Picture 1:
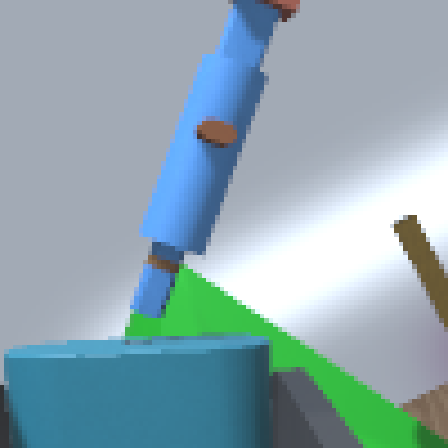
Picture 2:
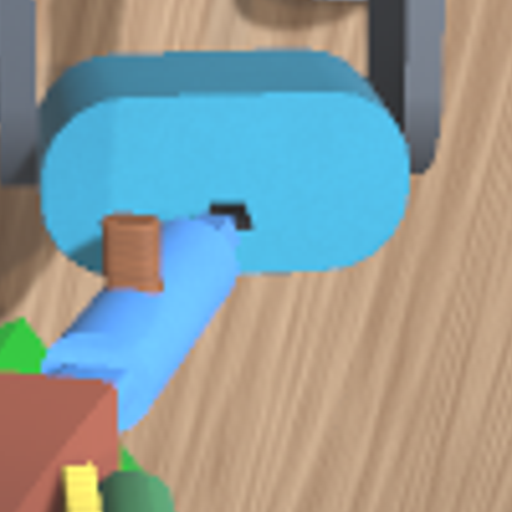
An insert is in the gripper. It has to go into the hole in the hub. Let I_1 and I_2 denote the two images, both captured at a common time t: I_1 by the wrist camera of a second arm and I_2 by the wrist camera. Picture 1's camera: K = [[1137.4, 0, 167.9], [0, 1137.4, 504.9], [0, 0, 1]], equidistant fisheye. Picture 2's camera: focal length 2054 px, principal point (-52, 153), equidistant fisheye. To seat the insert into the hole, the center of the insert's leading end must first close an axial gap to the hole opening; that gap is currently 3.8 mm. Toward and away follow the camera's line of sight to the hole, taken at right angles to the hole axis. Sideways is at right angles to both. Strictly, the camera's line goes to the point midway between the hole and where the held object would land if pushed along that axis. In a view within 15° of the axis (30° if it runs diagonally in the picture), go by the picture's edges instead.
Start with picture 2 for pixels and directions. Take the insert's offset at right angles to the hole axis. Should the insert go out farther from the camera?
Yes

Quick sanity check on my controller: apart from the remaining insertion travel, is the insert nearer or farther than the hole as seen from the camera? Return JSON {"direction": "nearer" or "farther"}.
{"direction": "nearer"}

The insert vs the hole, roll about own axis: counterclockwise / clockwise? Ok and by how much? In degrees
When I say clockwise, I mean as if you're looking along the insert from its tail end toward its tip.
2° counterclockwise

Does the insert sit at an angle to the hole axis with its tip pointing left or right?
Right

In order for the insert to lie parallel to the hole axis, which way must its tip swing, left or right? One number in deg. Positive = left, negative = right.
21
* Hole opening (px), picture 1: (136, 342)
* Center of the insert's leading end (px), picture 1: (146, 314)
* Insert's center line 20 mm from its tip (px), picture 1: (194, 179)
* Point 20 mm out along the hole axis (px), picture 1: (129, 199)
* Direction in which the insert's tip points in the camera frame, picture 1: [-0.33, 0.92, 0.21]
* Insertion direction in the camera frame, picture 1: [0.05, 0.97, 0.25]
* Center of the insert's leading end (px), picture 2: (216, 226)
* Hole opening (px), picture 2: (227, 216)
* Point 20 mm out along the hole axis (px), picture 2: (256, 292)
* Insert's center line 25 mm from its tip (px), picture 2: (140, 325)
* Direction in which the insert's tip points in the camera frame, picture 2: [0.37, -0.31, 0.87]
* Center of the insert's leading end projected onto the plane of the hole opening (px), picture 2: (211, 212)
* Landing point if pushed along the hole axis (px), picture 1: (147, 342)
